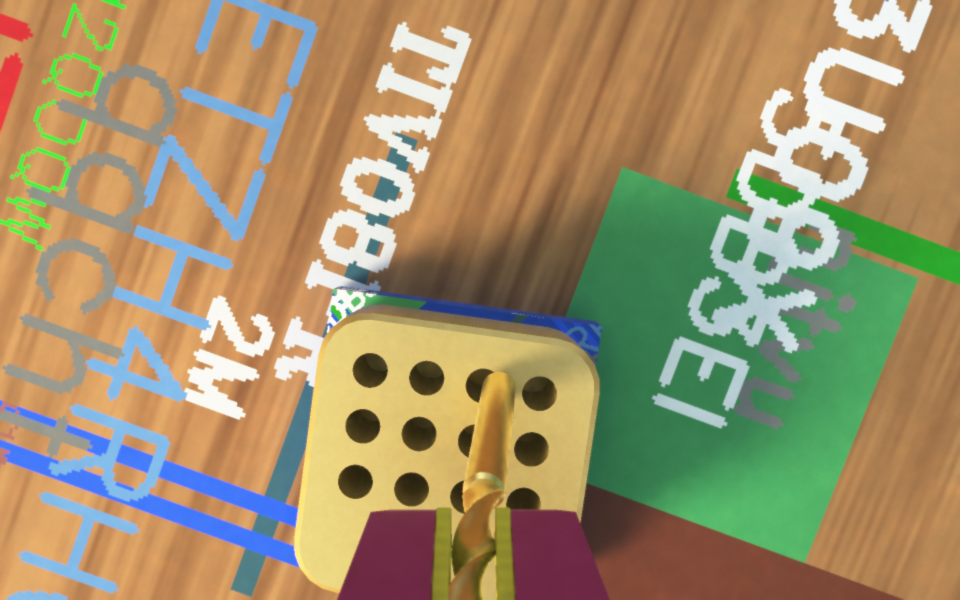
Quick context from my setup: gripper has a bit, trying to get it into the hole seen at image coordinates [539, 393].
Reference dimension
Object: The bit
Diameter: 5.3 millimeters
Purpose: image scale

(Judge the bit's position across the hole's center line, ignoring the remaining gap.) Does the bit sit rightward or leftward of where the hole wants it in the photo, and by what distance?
Leftward, 6 mm
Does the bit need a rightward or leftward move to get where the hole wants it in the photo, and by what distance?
Rightward, 6 mm
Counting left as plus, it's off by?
6 mm
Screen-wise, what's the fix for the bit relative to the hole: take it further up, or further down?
Take it further down on the screen.
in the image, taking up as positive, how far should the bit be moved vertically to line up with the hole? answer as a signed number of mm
-1 mm
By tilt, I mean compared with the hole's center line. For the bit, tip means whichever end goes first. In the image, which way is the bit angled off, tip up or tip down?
Tip up
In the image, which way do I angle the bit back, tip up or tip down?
Tip down
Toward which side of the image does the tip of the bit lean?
Right
